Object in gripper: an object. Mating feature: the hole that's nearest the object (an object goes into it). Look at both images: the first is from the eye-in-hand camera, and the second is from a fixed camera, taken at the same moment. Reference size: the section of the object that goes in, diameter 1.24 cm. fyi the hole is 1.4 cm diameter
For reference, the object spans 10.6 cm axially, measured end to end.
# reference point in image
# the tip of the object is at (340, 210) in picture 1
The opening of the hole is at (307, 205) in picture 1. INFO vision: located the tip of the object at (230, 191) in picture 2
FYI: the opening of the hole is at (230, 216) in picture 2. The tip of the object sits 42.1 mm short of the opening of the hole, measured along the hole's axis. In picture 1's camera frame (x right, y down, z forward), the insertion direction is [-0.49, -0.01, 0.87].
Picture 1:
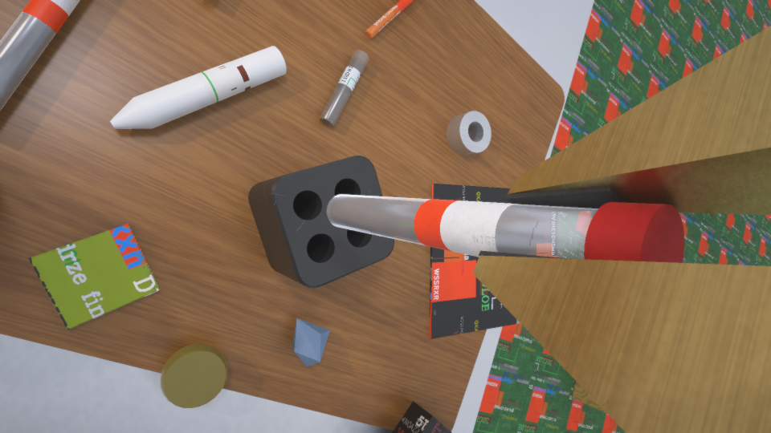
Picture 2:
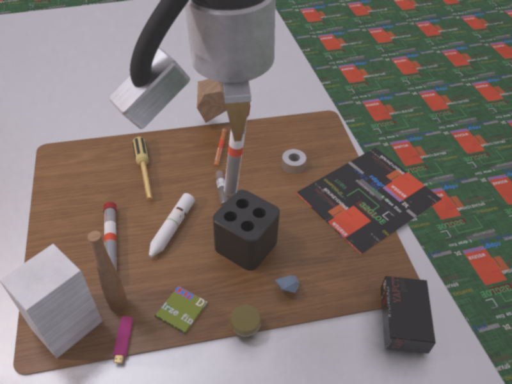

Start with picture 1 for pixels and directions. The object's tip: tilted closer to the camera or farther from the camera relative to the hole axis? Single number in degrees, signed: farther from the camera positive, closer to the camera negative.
-4
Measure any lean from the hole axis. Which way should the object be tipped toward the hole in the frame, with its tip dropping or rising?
dropping
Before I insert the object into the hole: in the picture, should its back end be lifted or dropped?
Lifted
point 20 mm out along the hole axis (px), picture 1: (323, 204)
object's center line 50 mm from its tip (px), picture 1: (427, 222)
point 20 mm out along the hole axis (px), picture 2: (230, 203)
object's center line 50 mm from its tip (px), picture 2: (235, 154)
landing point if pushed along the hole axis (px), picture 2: (230, 218)
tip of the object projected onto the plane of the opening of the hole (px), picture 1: (304, 211)
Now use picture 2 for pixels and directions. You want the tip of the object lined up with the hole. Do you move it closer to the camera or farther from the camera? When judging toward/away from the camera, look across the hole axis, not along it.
farther
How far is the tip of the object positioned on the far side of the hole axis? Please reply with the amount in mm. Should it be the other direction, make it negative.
-3
